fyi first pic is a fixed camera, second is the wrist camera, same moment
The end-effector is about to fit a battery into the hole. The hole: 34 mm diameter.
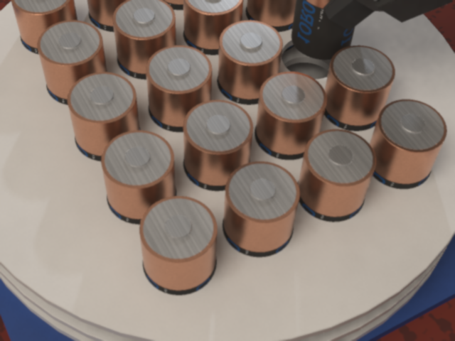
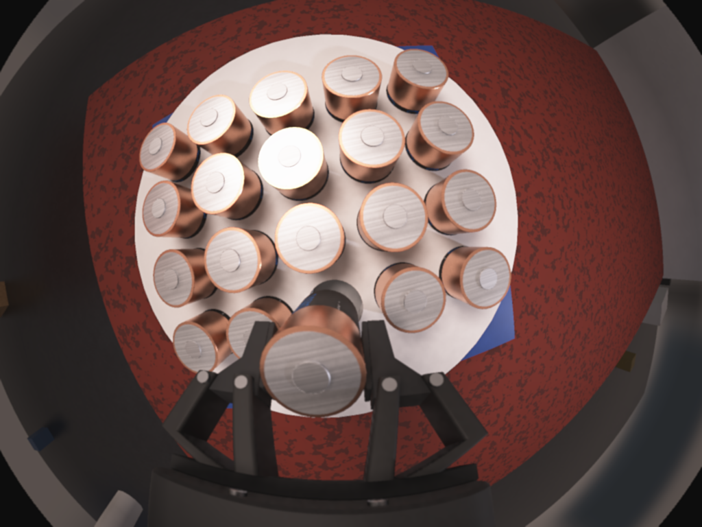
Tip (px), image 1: [321, 38]
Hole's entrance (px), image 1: [311, 57]
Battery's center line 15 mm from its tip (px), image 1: [325, 17]
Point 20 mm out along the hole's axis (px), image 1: [315, 31]
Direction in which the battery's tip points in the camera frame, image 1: [-0.03, 0.58, 0.81]
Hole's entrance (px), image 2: [334, 307]
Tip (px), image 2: [327, 319]
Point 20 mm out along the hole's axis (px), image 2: [332, 317]
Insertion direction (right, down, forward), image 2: [-0.03, -0.06, 1.00]
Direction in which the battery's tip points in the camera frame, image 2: [-0.03, -0.06, 1.00]
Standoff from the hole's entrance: 1.68 cm
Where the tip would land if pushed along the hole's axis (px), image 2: [329, 311]
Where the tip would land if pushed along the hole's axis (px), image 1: [317, 60]
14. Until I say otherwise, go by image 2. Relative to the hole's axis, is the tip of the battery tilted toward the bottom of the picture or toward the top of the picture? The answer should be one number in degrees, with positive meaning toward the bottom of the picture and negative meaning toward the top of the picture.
0
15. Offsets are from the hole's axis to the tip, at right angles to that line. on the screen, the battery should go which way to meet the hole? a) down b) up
b
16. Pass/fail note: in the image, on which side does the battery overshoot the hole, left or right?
Left
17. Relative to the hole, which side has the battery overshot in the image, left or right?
Left
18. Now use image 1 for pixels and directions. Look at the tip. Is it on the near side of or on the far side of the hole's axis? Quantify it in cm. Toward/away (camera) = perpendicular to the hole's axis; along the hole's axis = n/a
0.17 cm to the near side
